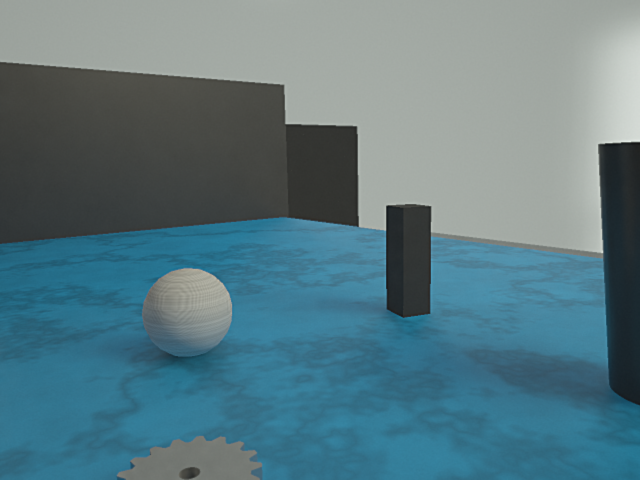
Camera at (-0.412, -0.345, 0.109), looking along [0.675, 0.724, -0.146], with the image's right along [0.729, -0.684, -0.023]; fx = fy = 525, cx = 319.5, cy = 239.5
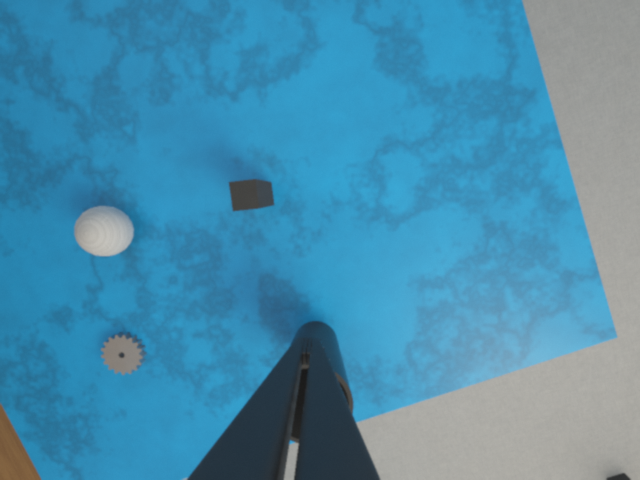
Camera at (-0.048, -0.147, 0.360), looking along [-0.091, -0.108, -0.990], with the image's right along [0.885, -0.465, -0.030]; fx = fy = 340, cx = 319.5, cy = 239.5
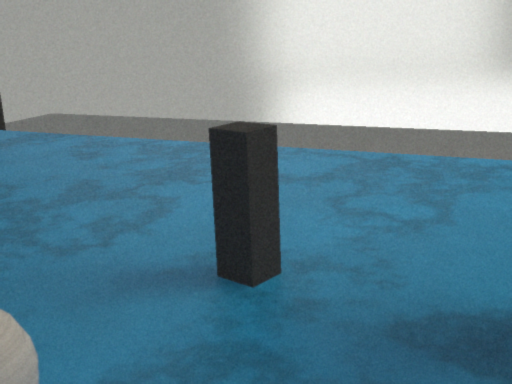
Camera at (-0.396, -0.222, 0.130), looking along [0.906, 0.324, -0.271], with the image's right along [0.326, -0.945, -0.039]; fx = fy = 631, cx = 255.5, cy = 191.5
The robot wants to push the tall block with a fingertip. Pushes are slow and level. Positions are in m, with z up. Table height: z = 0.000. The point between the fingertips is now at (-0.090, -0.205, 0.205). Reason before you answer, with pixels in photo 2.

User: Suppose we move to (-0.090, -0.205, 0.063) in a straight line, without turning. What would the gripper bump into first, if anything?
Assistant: Path of the gripper's tip: (308, 342) to (318, 273)
Height above the table: 0.205 m to 0.063 m
Nothing is in the way.
Answer: Nothing
